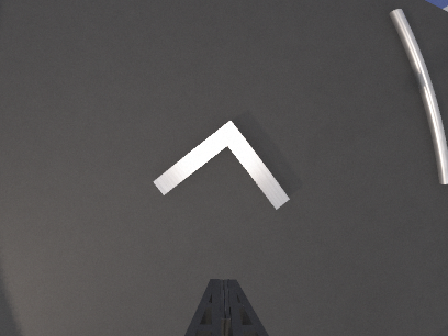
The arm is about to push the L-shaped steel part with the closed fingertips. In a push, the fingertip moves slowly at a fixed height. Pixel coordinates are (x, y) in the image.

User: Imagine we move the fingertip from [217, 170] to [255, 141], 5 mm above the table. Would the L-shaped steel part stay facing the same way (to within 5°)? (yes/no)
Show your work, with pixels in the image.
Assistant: In the image, it goes mostly right.
The center of mass is at [225, 164].
The push's line passes through the center of mass.
Pushing right, through the center of mass, slides it with almost no turn.
Answer: yes
